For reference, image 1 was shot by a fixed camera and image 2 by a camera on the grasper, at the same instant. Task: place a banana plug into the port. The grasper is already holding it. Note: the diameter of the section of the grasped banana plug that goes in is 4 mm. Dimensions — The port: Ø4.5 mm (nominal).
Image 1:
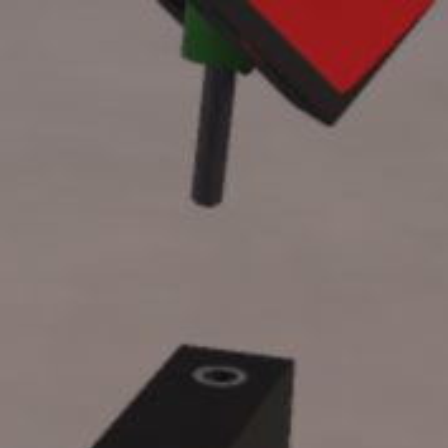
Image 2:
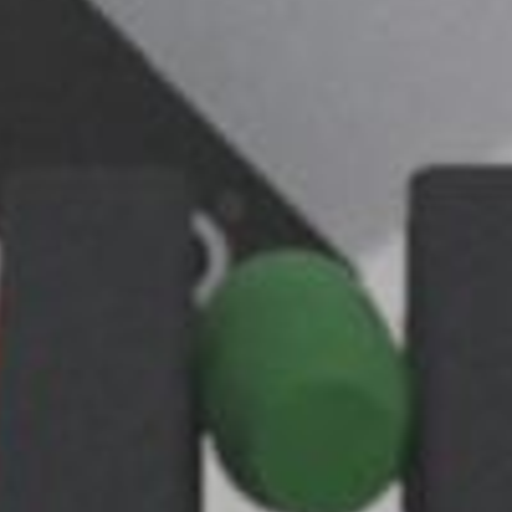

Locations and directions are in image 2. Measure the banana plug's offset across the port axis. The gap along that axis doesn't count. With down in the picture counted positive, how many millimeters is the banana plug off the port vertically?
-0.6 mm
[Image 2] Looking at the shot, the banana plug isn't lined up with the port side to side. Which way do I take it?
Left
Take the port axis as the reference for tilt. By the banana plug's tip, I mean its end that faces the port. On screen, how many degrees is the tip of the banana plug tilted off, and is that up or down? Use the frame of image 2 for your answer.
4°, up
